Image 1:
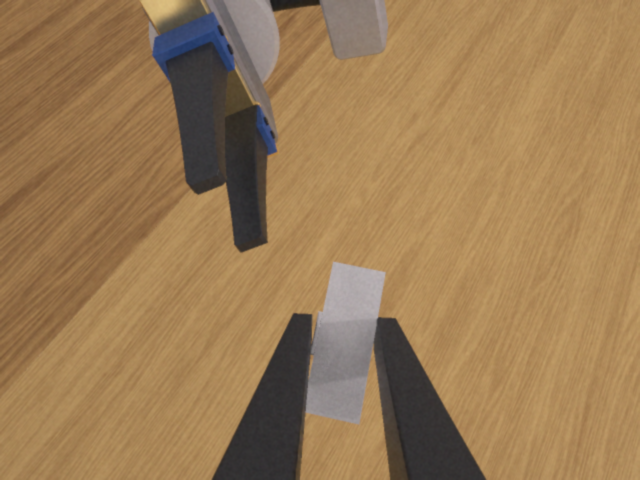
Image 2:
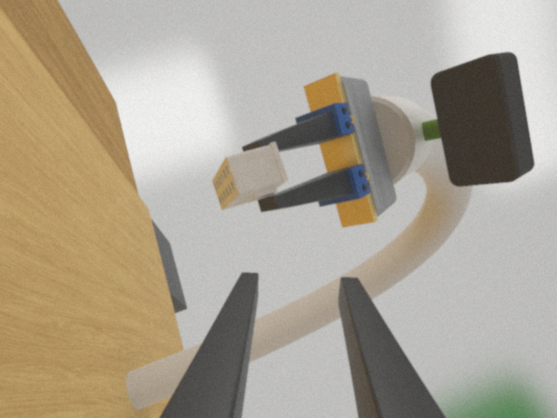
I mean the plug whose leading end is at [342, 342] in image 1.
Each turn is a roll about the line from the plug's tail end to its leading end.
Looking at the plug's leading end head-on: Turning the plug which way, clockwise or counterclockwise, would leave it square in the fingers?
clockwise
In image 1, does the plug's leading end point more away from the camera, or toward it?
away
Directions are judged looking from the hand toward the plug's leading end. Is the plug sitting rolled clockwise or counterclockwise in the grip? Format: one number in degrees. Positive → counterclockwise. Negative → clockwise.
-9.1
